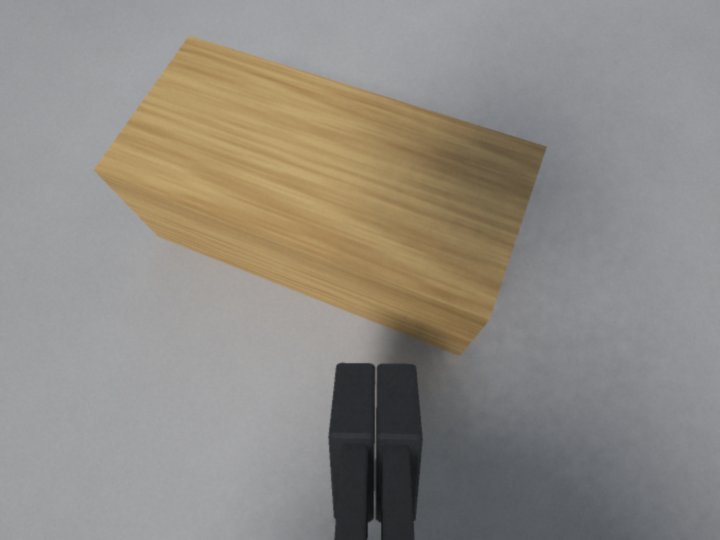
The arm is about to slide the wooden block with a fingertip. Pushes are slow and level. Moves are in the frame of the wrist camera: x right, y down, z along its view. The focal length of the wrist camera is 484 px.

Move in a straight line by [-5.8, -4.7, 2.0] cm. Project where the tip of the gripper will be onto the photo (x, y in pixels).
[95, 154]

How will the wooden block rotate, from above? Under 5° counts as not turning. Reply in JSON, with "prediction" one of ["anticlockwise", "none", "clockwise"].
{"prediction": "clockwise"}

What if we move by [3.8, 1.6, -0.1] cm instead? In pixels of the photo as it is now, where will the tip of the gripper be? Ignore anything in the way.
[604, 502]
